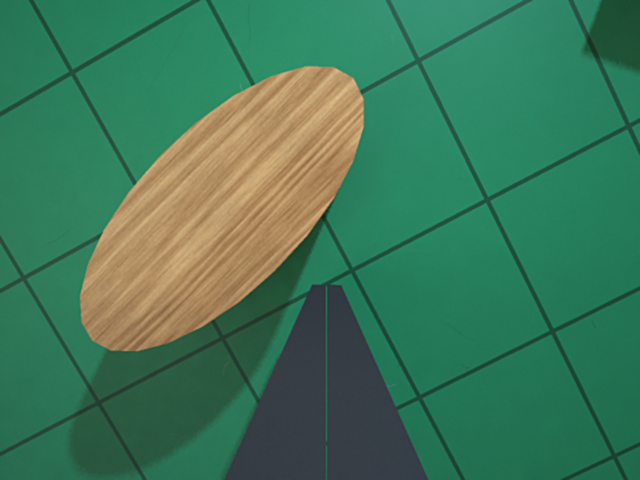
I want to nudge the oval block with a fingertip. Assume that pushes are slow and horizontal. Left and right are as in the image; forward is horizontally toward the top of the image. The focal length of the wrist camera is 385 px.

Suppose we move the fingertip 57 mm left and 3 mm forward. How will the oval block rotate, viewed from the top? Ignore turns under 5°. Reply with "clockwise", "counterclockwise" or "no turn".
clockwise

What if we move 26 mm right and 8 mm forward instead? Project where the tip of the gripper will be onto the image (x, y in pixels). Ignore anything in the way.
(405, 278)

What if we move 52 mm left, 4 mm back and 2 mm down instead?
(176, 312)

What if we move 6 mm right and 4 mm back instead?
(345, 313)
